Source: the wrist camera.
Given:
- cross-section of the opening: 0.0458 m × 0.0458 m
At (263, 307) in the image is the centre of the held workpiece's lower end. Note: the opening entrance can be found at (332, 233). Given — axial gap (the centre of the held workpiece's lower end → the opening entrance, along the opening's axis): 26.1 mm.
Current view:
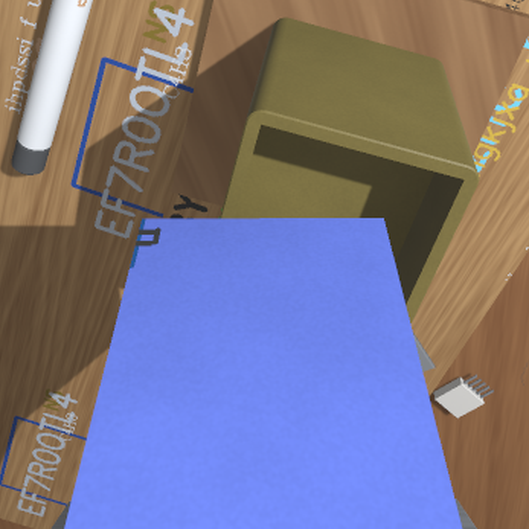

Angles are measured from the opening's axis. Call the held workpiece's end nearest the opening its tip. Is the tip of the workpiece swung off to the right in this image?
No.
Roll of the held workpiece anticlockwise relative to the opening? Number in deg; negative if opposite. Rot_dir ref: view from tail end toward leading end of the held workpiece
+14
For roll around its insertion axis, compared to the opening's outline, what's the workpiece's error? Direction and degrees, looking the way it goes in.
Counterclockwise 14°
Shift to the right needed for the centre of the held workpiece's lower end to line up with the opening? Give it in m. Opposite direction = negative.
+0.0134
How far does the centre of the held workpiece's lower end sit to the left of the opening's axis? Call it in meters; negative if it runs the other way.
+0.0134
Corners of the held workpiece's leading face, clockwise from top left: (142, 218), (383, 217), (366, 382), (160, 383)
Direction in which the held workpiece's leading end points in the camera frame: [-0.01, -0.49, 0.87]
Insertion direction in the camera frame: [0.10, -0.45, 0.89]
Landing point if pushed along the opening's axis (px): (275, 228)
